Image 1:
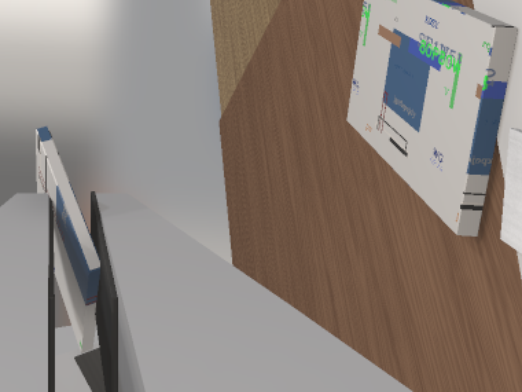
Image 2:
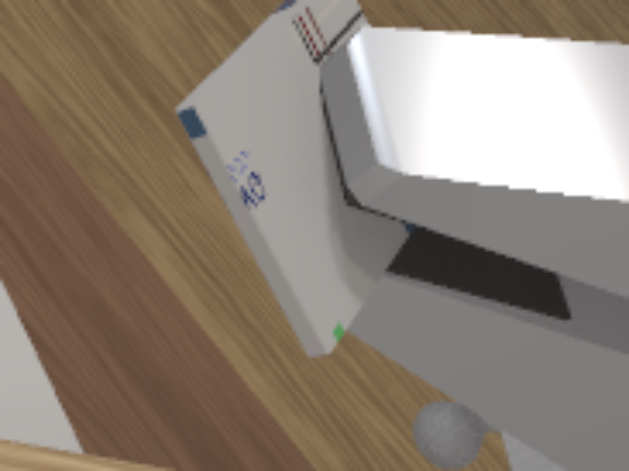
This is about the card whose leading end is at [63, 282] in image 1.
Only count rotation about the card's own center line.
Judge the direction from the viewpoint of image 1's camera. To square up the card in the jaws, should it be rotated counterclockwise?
no
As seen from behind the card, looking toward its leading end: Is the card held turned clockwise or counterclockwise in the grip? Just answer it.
counterclockwise
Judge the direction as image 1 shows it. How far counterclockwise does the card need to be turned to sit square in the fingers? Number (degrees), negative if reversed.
-18.5
